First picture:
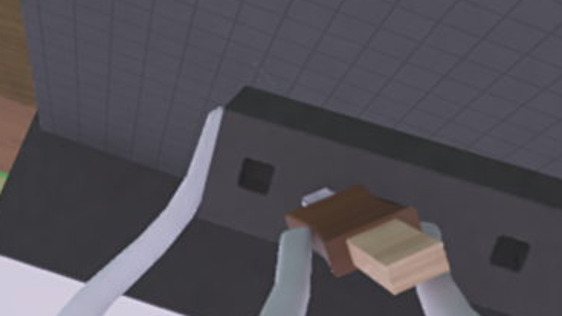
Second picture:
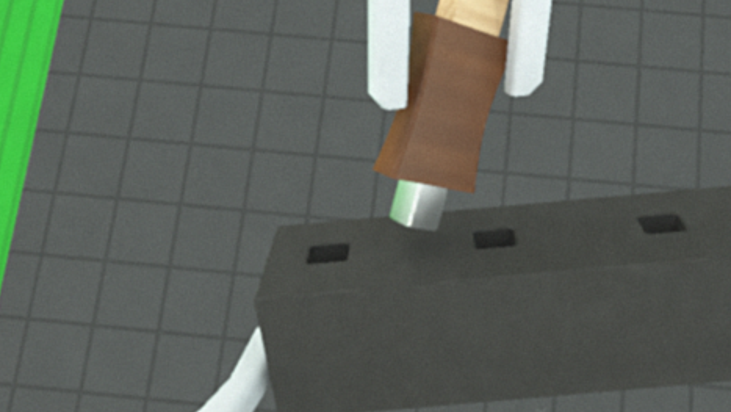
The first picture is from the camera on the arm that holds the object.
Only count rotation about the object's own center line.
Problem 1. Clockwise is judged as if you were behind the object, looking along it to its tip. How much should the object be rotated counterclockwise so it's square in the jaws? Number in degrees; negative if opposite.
-15
